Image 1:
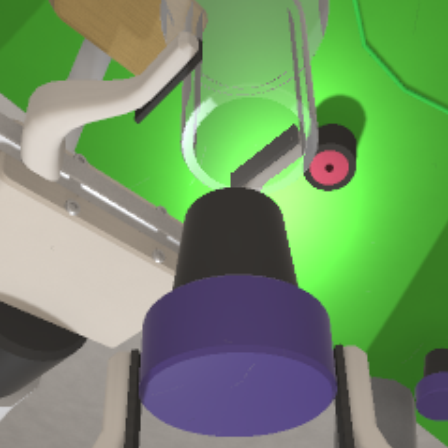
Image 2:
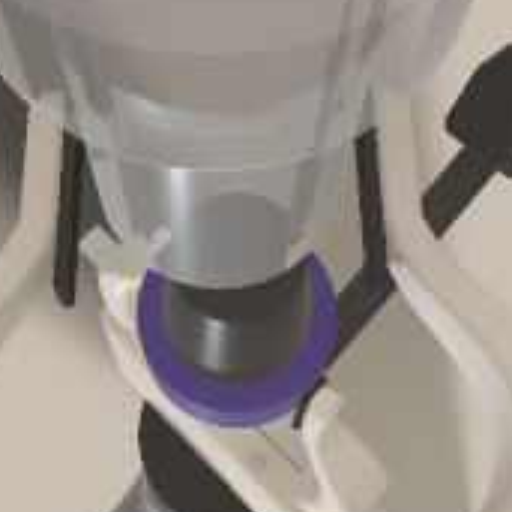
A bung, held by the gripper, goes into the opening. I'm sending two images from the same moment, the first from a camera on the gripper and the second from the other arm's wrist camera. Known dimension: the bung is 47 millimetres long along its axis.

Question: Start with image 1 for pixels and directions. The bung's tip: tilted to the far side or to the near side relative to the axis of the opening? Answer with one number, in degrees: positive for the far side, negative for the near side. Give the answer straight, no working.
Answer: 0
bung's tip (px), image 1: [233, 224]
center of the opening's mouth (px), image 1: [249, 146]
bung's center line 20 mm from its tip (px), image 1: [235, 292]
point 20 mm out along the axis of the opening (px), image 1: [251, 204]
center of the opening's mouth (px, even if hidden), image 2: [219, 173]
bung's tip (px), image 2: [238, 256]
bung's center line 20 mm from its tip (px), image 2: [237, 293]
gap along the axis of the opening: 26 mm
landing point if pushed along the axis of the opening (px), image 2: [240, 193]
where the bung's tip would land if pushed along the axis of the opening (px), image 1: [232, 147]
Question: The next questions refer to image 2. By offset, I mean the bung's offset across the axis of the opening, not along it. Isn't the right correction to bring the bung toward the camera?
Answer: No
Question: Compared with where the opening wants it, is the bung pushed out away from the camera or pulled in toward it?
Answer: Pulled in
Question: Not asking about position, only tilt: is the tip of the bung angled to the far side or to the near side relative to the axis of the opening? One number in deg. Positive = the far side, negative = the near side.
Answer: 0
